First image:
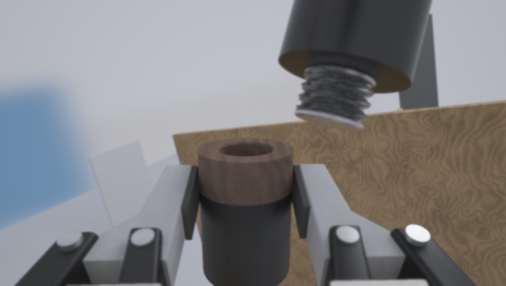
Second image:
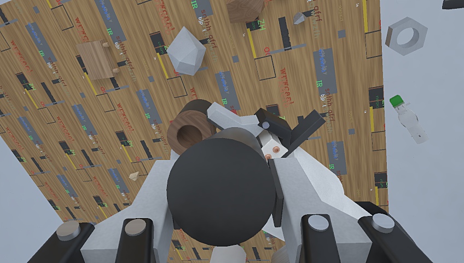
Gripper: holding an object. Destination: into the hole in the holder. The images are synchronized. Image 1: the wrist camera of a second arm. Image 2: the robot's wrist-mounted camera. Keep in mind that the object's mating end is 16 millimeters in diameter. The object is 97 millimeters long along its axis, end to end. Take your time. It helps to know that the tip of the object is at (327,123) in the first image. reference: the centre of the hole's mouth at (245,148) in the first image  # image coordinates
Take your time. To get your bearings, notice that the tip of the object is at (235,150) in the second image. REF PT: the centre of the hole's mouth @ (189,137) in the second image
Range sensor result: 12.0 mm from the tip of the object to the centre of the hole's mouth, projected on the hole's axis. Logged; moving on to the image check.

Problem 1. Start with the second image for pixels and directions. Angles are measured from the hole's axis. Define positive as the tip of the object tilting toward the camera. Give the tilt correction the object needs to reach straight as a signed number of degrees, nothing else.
18.7

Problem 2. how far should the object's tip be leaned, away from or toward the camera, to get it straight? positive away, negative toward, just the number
-18.7°

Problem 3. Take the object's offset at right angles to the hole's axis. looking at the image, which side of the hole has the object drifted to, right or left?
right

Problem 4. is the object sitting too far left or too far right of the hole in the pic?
too far right

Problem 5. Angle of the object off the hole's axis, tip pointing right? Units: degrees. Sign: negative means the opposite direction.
5.4

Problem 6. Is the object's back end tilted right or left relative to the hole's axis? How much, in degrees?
5.4 deg left

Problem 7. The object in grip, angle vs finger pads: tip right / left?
Right
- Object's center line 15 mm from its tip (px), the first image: (344,57)
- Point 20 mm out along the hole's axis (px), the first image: (245,82)
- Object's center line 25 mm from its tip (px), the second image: (233,155)
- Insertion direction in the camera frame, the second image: [0.06, -0.37, 0.93]
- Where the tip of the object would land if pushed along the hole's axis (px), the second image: (236,142)
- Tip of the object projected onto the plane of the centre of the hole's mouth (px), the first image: (324,174)

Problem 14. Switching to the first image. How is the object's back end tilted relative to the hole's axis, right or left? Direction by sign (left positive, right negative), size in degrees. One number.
-13.2

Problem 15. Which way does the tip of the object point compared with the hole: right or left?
Left
